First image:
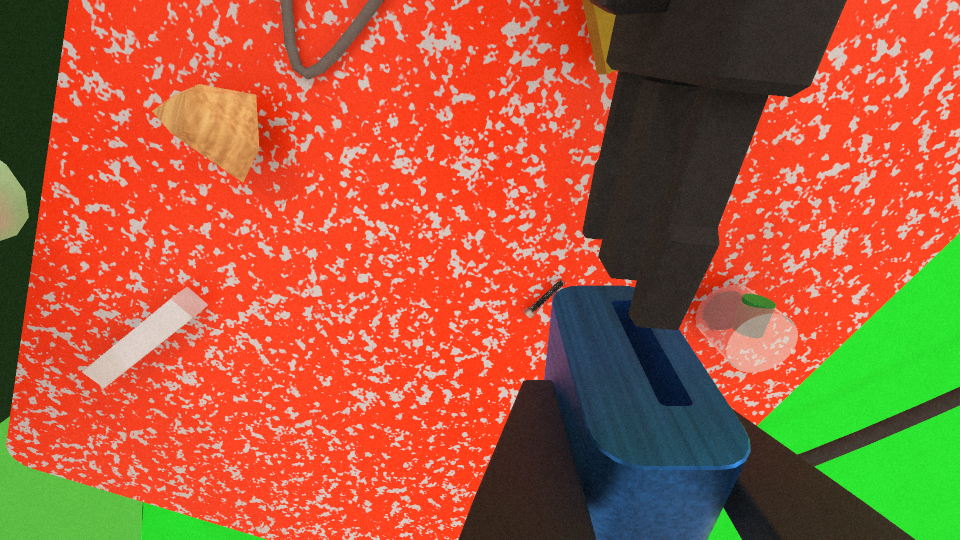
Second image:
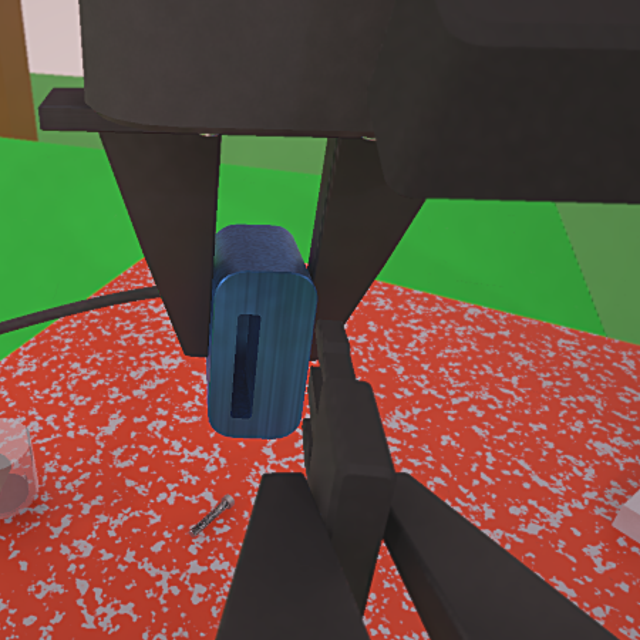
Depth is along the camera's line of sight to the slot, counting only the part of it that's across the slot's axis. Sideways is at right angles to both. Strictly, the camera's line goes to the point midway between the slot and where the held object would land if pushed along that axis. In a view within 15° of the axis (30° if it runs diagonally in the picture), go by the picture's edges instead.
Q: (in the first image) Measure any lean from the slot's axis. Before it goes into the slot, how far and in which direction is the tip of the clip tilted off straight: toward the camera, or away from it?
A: 4° toward the camera
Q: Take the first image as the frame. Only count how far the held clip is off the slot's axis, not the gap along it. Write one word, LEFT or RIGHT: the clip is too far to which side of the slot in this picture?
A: LEFT
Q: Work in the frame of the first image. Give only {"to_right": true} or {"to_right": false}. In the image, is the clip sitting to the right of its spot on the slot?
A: {"to_right": false}
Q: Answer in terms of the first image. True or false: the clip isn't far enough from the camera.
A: True
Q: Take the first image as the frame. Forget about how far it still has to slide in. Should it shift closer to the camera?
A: No
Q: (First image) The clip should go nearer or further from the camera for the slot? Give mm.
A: Further, 19.2 mm.
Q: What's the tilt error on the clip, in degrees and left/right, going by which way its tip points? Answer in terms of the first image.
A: 4° left
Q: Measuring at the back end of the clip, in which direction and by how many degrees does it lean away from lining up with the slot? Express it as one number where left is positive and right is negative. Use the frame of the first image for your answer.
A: -4°
